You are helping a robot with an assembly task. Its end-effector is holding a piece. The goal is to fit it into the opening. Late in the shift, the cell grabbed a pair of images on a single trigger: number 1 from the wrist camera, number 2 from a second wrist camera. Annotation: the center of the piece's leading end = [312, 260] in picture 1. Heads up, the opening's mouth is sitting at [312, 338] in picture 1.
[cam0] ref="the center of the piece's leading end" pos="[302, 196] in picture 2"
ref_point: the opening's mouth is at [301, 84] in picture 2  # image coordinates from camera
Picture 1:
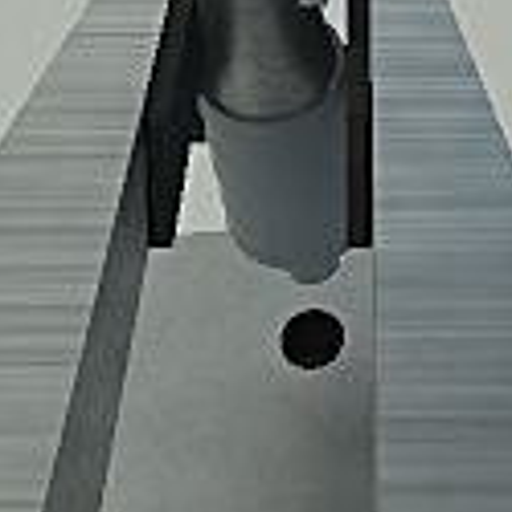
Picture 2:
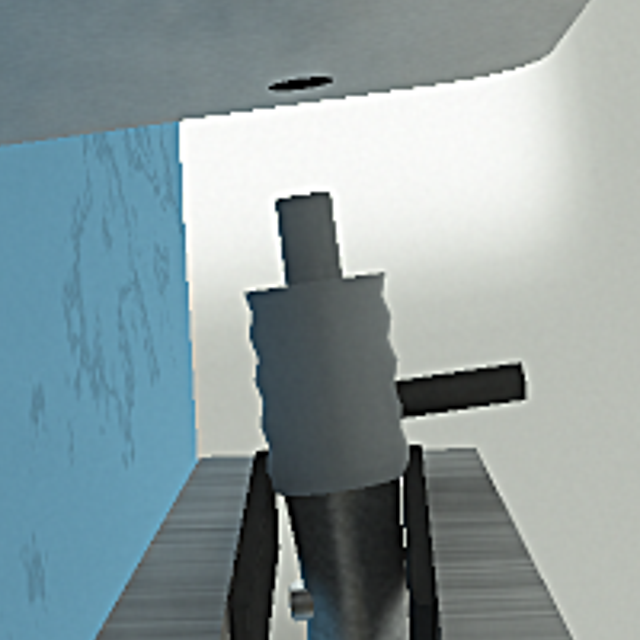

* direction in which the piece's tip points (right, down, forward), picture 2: [-0.14, -0.98, 0.12]
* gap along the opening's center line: 9 mm
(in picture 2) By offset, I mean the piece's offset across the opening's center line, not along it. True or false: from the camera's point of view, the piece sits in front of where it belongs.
False
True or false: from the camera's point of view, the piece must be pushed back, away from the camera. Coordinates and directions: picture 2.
False
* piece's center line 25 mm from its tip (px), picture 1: [267, 45]
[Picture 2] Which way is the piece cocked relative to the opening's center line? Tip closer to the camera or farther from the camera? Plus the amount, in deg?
0°
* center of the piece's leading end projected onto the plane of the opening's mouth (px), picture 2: [288, 87]
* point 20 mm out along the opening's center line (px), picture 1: [278, 183]
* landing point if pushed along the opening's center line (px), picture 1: [326, 327]
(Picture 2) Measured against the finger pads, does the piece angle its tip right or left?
left
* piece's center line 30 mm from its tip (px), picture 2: [353, 568]
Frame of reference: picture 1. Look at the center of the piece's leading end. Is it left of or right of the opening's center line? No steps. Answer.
right
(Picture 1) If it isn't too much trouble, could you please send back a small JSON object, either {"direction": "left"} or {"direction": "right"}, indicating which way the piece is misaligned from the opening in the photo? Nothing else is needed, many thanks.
{"direction": "right"}
